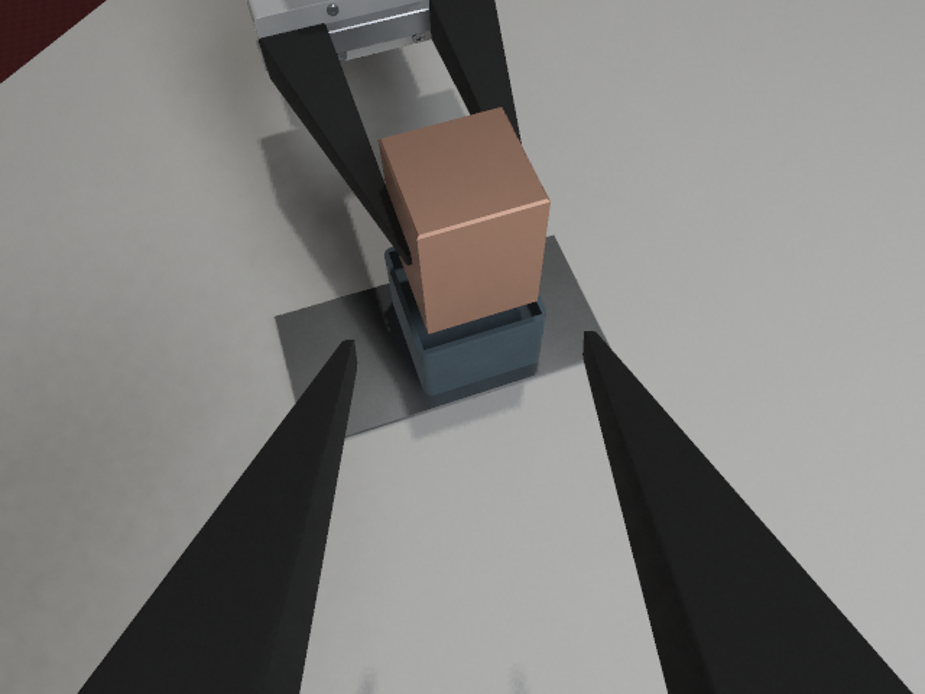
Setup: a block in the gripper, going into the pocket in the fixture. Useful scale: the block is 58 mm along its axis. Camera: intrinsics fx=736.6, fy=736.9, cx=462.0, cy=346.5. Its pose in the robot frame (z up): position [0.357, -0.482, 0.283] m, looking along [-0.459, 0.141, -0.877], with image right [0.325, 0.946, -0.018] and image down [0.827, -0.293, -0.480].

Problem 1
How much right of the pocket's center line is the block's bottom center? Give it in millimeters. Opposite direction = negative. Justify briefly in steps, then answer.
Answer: Bottom at (464, 273), pocket at (463, 282)
Gap along the axis ≈ 9.5 mm
Pushed straight in, it lands at (464, 287)
Its miss has a component of 1.5 px right
Scale that way ≈ 2.53 px/mm
Offset = 1.5 / 2.53 = 0.6 mm
=> +0.6
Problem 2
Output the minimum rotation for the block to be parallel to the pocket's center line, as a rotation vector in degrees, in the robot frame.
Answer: [0, 0, 0]
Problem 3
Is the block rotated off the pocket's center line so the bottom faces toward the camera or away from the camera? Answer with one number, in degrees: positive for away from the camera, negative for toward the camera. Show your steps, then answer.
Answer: If it were straight, the block would be seen about 34° from end-on
It's seen about 34° from end-on
Its tail end leans 34 - 34 = 0°
=> 0
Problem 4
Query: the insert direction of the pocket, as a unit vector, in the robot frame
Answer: [0.00, 0.00, -1.00]
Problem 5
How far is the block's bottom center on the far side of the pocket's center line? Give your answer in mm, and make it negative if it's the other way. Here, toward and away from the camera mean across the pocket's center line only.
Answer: -2.3
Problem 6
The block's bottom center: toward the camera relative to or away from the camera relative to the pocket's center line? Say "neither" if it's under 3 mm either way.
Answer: neither
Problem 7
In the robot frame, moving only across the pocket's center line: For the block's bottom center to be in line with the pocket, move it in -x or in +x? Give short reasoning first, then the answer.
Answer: Move right ≈ -0.6 mm, along [0.30, 0.95, 0.00]
Move away from the camera ≈ 2.3 mm, along [-0.95, 0.30, 0.00]
x: -0.6 × 0.3 + 2.3 × -0.95 = -2.4 mm
=> -x
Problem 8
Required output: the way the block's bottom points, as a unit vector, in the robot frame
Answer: [0.00, 0.00, -1.00]
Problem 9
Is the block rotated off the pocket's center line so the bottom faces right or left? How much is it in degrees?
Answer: 0°
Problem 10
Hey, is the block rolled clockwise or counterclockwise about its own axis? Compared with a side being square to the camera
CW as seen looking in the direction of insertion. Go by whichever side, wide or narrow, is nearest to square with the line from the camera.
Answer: counterclockwise
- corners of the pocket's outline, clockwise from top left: (388, 252), (499, 220), (542, 313), (423, 350)
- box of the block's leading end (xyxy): [397, 218, 534, 332]
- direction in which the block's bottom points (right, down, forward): [0.02, 0.48, 0.88]
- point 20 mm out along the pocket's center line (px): (462, 252)
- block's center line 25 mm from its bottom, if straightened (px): (463, 233)
